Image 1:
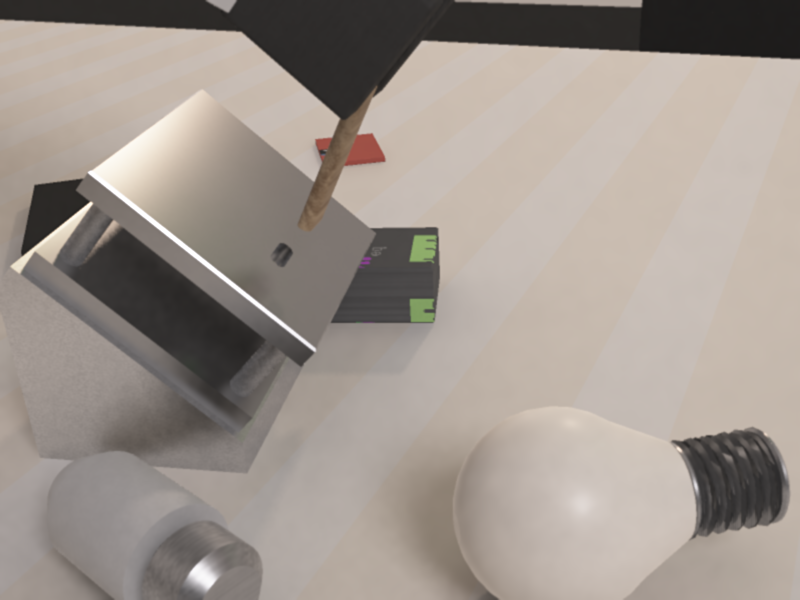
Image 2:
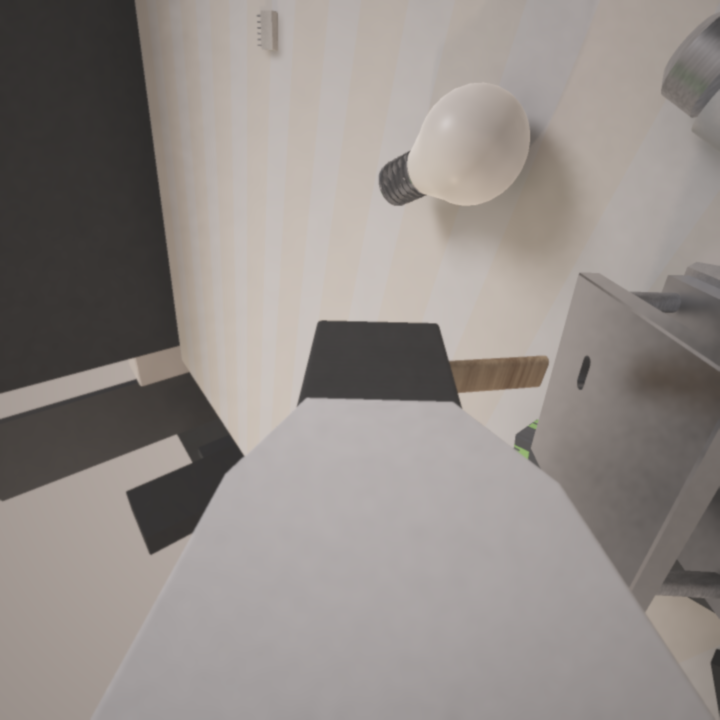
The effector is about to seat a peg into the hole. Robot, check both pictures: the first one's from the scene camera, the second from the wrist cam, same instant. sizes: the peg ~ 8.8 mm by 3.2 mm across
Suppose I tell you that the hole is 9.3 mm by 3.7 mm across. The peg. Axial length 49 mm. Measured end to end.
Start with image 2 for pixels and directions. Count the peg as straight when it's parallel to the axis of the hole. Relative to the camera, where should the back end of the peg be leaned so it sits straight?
Away from the camera

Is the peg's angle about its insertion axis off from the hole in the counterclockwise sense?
No.

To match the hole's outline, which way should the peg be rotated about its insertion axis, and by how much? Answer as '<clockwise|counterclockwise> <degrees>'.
counterclockwise 5

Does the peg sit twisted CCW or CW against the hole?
It sits twisted 5° CW.

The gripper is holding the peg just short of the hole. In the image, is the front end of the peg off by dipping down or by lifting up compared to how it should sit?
up
